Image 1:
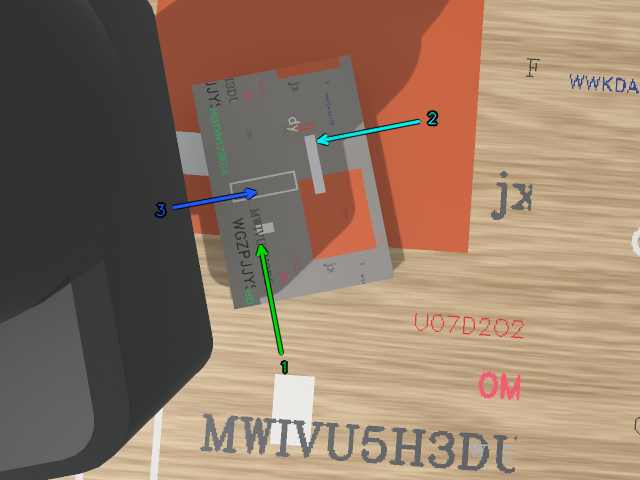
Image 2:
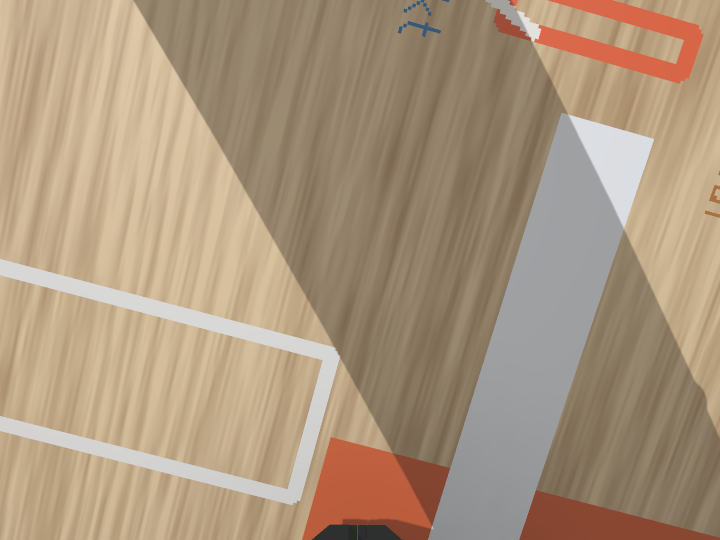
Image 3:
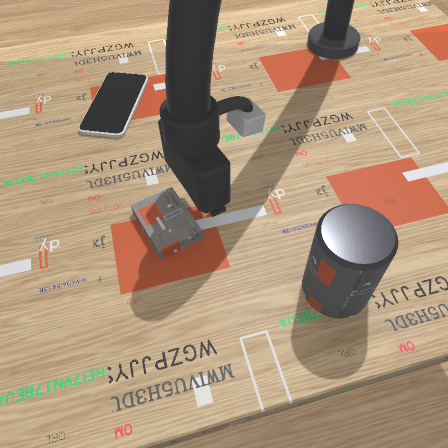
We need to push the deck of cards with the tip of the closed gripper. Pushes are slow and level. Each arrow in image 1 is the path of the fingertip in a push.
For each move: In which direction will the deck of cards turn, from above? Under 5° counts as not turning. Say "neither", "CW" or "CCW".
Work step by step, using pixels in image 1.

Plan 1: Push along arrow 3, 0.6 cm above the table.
Center of mass: (293, 184)
Path: (173, 207) to (254, 192)
The line of the push goes through the center of mass.
That leaves almost no lever to turn it.
Answer: neither
